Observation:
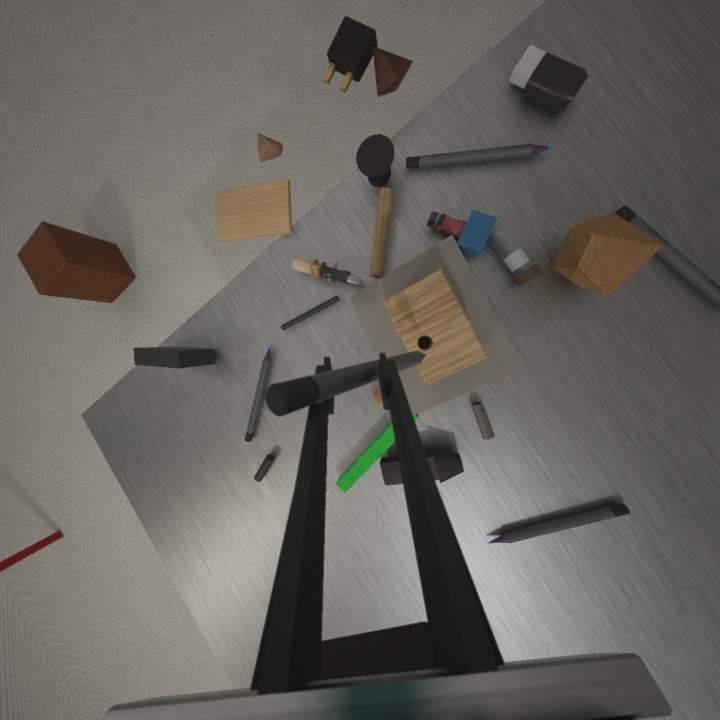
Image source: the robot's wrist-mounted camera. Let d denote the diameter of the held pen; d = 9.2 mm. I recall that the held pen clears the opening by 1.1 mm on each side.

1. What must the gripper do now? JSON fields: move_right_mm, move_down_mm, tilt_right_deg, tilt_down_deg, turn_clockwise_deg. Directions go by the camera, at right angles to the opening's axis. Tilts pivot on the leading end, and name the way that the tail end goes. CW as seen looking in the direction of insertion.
{"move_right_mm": -0.4, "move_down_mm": -8.4, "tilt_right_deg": 19, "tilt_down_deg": -2, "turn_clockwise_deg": 0}
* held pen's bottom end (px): x=425, y=354
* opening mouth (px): x=425, y=342
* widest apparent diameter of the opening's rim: 16 px
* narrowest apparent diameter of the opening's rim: 15 px
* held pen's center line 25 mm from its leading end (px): x=413, y=358
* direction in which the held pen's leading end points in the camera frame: [0.54, -0.11, 0.84]
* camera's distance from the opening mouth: 19.3 cm
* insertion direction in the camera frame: [0.23, -0.08, 0.97]
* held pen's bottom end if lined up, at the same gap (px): x=425, y=343
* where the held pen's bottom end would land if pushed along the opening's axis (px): x=425, y=353
